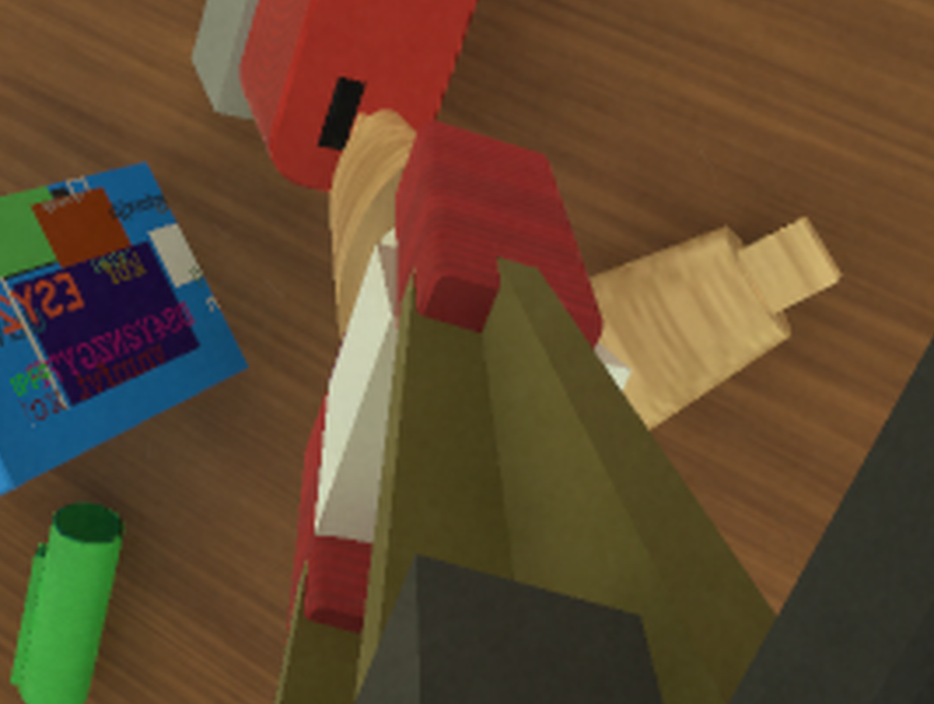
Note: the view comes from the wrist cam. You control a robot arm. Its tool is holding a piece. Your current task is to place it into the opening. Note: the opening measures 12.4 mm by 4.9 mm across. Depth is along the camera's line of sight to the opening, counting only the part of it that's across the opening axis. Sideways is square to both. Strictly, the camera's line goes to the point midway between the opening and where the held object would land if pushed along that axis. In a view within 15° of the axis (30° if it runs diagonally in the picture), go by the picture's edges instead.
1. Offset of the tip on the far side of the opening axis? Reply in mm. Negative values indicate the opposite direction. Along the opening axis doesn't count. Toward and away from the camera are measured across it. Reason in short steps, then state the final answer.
Tip at (359, 149), opening at (341, 114)
Gap along the axis ≈ 18.1 mm
Pushed straight in, it lands at (334, 107)
Its miss has a component of 9.4 px to the near side
Scale that way ≈ 5.59 px/mm
Offset = 9.4 / 5.59 = 1.7 mm
Final answer: -1.7

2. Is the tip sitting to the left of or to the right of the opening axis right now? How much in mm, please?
0.4 mm left

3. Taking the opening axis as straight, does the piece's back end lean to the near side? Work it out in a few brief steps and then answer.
If it were straight, the piece would be seen about 26° from end-on
It's seen about 21° from end-on
Its back end leans 26 - 21 = 5° to the near side, so its tip points to the far side
Final answer: Yes

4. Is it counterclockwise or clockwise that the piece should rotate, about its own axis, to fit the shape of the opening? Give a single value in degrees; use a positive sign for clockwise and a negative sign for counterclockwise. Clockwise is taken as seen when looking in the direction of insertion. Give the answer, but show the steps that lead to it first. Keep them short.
Across its tip, its midline runs from (347, 146) to (370, 152)
Matched to the opening, that would run from (347, 146) to (370, 152)
So it's rolled about 0°
Final answer: 0

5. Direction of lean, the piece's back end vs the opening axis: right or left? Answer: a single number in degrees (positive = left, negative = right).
4

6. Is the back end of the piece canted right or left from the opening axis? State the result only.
Left

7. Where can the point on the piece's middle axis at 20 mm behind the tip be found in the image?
(377, 198)

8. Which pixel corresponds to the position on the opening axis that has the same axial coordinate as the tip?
(366, 157)
